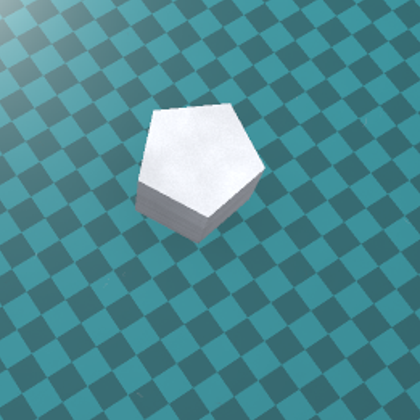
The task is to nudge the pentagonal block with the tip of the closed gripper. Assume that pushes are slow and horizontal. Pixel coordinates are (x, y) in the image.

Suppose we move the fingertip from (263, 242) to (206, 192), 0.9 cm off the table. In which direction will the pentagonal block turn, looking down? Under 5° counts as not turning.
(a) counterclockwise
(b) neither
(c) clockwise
b
